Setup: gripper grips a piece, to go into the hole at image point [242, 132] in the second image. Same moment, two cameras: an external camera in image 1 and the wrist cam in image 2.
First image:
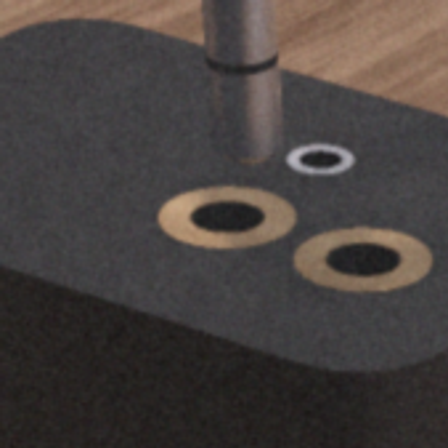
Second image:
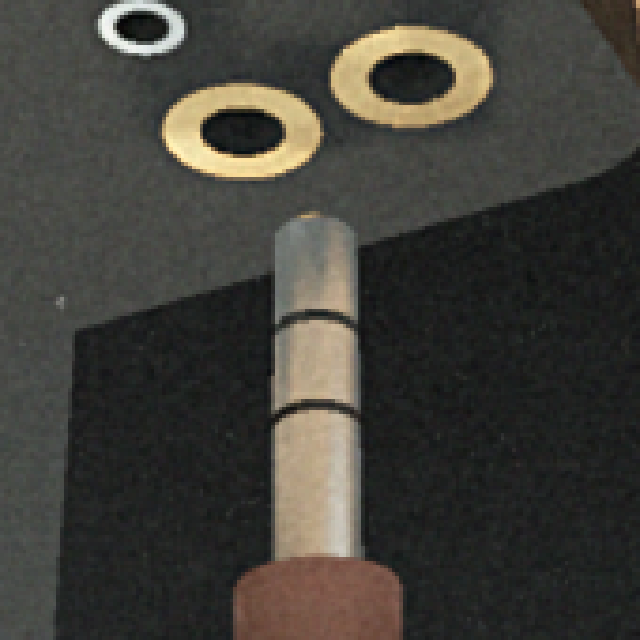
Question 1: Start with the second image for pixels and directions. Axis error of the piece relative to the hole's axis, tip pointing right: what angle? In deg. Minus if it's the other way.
0
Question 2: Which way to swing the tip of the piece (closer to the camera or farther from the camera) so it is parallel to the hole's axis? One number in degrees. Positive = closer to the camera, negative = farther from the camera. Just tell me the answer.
-2
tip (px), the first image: (248,152)
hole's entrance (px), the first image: (227,217)
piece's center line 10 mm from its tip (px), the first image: (241,49)
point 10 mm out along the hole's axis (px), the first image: (223,117)
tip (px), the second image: (315,228)
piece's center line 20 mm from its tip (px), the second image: (317,461)
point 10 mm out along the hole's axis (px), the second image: (240,236)
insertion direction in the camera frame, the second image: [-0.05, -0.83, 0.56]
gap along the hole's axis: 0.90 cm
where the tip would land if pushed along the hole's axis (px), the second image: (315,135)
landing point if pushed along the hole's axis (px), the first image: (251,243)
